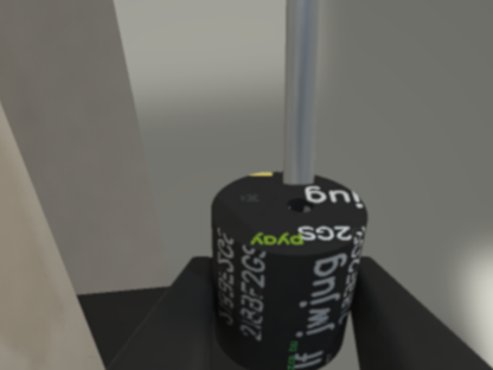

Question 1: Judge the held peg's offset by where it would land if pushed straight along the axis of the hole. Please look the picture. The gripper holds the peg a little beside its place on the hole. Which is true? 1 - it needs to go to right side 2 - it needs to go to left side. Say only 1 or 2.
1
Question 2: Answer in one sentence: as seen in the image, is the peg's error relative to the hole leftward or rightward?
Its error is leftward.
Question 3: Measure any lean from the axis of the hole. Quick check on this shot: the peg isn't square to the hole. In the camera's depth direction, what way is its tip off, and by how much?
Toward the camera, 21°
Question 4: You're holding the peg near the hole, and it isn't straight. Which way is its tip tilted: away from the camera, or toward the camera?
toward
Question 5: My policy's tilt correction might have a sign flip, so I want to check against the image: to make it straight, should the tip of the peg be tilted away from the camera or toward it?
The tip should be tilted away from the camera.
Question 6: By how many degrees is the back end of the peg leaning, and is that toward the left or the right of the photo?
4°, toward the left.
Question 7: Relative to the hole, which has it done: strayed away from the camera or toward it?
toward
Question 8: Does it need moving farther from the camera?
Yes.
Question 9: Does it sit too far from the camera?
No.
